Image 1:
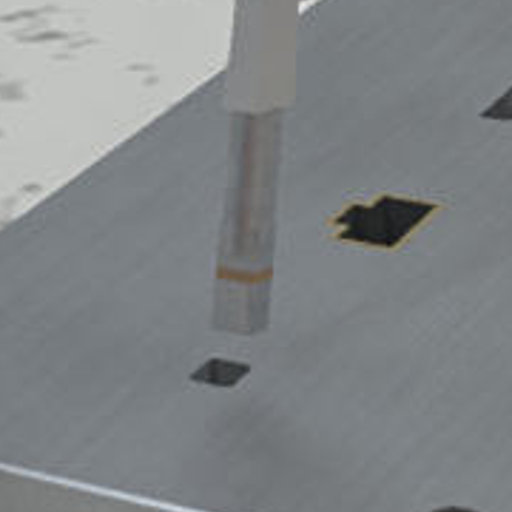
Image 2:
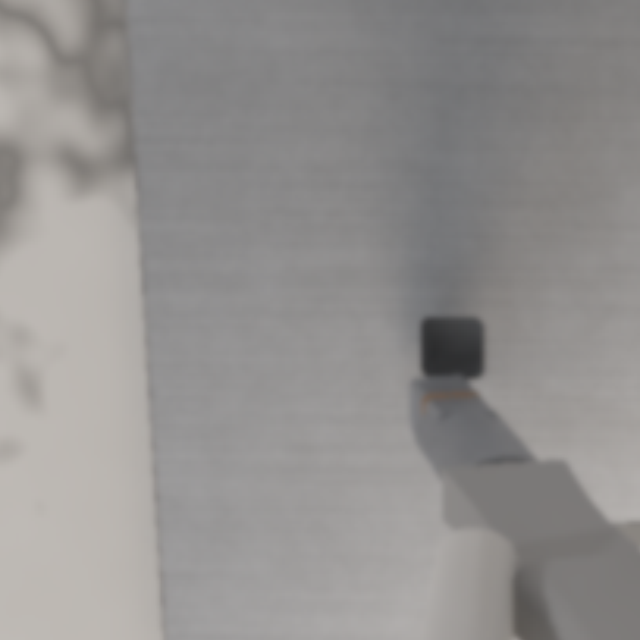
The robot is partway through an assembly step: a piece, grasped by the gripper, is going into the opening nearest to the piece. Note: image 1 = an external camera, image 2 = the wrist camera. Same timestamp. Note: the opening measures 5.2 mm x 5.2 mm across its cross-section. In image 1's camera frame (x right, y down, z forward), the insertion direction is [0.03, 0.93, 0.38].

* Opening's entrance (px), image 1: (220, 372)
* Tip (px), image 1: (239, 329)
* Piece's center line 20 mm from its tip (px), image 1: (255, 137)
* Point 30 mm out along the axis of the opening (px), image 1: (204, 108)
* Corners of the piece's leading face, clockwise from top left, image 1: (209, 328), (230, 321), (269, 329), (248, 336)
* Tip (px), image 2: (437, 404)
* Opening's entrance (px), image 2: (452, 347)
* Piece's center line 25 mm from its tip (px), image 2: (509, 496)
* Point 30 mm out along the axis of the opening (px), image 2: (418, 454)
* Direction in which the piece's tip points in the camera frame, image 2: [-0.27, -0.32, 0.91]
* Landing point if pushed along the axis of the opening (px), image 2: (444, 384)
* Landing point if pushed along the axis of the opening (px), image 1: (242, 381)
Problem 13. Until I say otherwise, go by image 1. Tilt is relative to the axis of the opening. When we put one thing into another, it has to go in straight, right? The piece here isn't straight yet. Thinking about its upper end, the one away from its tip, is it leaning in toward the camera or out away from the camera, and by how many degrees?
Out away from the camera, 14 degrees.
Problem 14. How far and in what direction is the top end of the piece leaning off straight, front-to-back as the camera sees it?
14° away from the camera
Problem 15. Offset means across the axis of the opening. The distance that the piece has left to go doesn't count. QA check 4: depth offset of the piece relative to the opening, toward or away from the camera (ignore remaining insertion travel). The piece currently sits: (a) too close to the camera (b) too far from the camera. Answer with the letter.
a
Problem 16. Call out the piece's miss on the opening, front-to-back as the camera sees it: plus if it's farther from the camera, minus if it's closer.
-2.2 mm
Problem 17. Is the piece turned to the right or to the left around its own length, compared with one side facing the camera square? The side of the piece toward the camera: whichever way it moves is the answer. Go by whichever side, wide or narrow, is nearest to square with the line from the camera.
Left
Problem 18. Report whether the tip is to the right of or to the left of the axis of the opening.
Right
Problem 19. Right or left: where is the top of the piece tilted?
right
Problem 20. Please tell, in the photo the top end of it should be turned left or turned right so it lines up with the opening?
left
